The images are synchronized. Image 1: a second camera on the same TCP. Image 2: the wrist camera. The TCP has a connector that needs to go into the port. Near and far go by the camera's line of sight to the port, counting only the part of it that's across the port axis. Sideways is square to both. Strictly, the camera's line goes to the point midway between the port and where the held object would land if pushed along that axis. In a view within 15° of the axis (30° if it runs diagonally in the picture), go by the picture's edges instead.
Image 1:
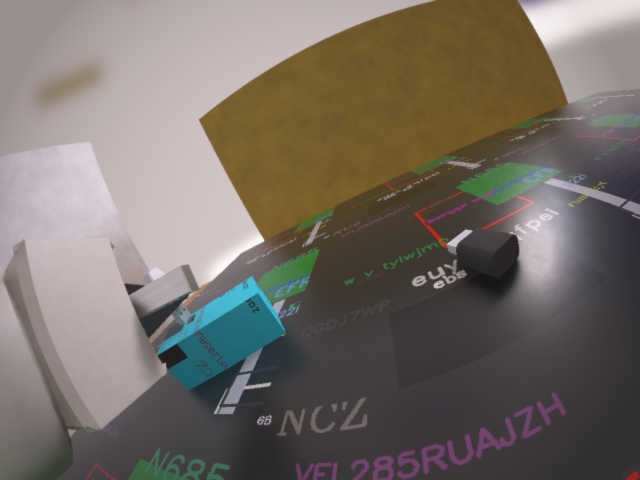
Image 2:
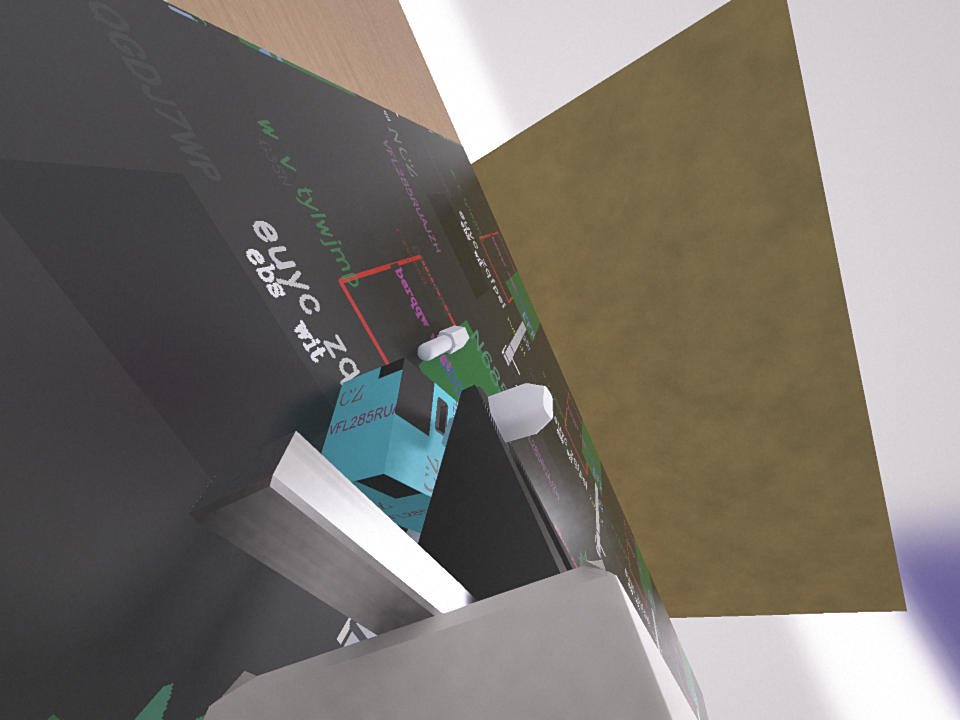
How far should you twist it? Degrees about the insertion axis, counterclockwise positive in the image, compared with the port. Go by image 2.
+16
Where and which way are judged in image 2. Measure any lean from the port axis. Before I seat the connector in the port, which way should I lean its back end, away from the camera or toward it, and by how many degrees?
Away from the camera, by 3 degrees.
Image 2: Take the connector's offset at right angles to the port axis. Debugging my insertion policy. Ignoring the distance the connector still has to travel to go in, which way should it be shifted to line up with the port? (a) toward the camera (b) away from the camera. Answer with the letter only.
b
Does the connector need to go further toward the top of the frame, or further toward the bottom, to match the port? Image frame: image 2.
Further toward the top
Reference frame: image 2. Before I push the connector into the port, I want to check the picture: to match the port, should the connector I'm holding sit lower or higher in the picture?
higher
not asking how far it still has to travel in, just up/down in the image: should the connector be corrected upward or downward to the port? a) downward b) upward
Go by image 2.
b
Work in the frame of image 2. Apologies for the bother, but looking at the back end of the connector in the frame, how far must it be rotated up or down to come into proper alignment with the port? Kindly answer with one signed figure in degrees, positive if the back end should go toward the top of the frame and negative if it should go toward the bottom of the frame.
-2°
